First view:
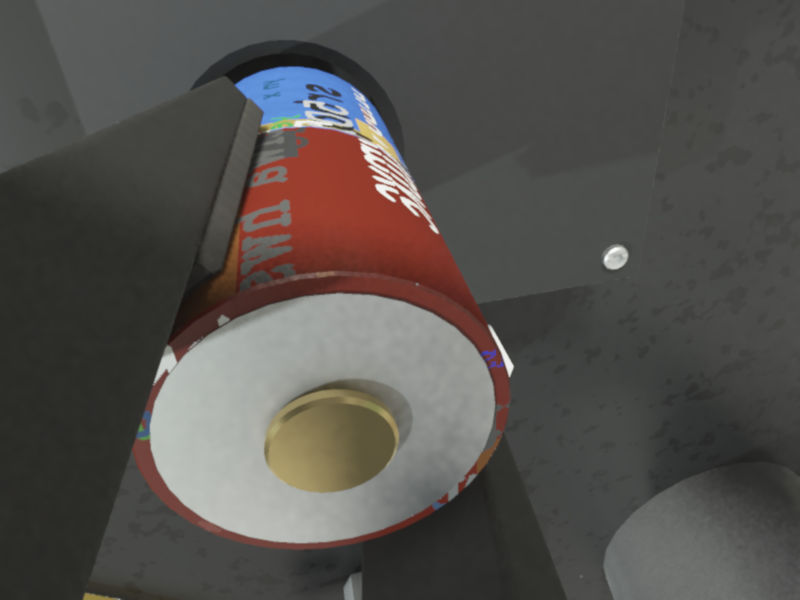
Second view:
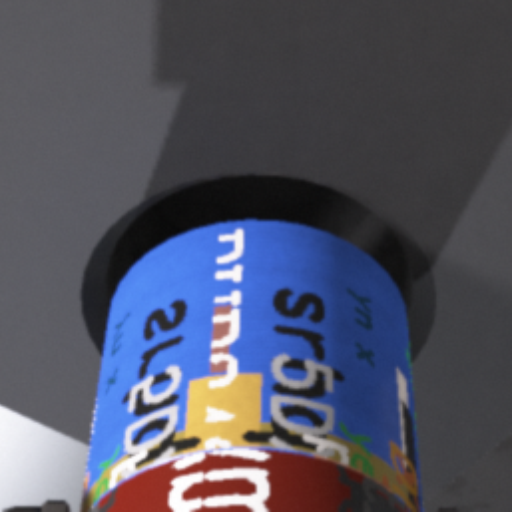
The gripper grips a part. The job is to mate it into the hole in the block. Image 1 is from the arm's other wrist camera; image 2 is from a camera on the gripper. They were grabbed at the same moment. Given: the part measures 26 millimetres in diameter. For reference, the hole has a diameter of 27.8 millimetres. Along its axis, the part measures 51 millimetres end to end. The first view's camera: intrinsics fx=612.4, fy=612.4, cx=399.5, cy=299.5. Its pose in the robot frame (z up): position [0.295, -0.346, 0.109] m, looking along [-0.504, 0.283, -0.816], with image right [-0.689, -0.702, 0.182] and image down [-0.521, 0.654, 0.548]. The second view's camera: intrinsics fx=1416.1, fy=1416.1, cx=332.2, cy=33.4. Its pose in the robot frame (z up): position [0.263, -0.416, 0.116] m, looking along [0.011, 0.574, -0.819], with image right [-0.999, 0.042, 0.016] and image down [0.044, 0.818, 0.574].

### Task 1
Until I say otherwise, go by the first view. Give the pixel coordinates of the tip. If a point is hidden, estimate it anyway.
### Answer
(297, 166)
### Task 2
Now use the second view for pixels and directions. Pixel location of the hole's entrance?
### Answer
(259, 307)
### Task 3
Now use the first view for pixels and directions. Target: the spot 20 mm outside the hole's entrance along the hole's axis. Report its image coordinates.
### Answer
(300, 225)
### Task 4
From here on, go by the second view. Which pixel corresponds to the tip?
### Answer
(258, 327)
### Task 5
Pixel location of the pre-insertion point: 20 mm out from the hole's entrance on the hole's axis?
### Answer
(252, 495)
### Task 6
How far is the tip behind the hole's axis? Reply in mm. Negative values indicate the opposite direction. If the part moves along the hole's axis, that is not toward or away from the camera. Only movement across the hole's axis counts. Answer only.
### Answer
-0.7
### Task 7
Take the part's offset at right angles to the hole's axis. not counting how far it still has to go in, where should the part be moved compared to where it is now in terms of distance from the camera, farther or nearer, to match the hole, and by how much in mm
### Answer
farther, 0.7 mm
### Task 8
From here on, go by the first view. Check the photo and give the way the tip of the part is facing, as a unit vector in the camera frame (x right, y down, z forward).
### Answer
[-0.18, -0.55, 0.81]
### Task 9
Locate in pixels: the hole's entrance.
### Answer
(293, 161)
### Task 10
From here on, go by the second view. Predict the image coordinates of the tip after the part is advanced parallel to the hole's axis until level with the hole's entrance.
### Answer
(259, 302)
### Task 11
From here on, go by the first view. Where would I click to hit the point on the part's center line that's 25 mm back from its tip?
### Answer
(308, 257)
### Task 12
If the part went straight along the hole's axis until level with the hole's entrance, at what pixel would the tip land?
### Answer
(296, 158)
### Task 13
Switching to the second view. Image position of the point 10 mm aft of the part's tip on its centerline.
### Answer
(255, 418)
